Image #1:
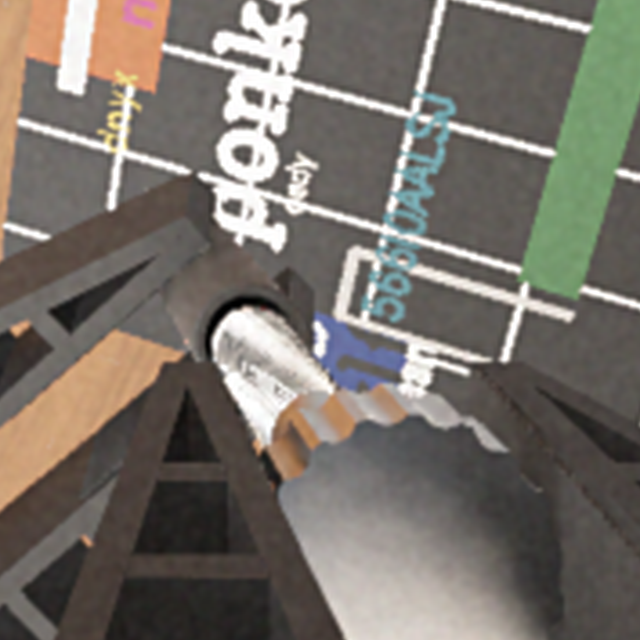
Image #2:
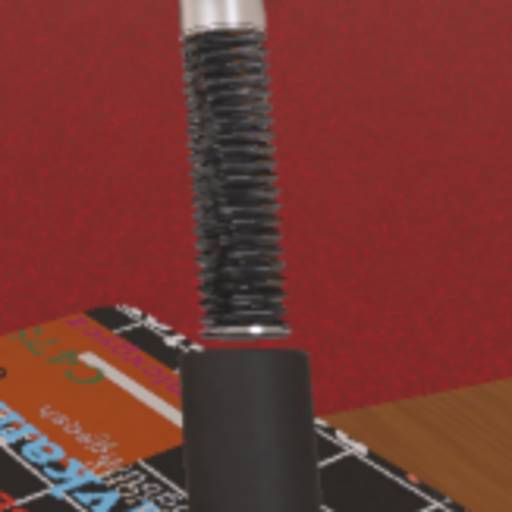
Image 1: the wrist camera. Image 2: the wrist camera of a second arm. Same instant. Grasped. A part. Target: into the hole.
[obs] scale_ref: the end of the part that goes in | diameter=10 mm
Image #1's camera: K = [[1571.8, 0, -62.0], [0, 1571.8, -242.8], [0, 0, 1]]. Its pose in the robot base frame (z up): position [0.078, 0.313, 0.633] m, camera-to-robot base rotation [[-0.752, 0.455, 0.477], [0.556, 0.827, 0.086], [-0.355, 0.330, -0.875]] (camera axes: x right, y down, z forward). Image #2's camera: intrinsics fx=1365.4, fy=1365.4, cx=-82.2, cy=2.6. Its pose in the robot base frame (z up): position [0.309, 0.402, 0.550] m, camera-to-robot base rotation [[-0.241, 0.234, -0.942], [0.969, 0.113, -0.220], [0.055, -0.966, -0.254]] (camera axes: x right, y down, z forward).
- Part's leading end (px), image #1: [254, 348]
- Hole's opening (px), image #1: [250, 341]
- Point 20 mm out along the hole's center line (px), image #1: [285, 391]
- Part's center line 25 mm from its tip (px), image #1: [300, 414]
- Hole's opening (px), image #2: [242, 352]
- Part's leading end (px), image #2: [245, 337]
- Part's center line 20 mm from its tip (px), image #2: [232, 154]
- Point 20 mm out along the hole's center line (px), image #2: [229, 168]
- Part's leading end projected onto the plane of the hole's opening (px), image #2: [246, 352]
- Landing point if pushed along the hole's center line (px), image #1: [251, 345]
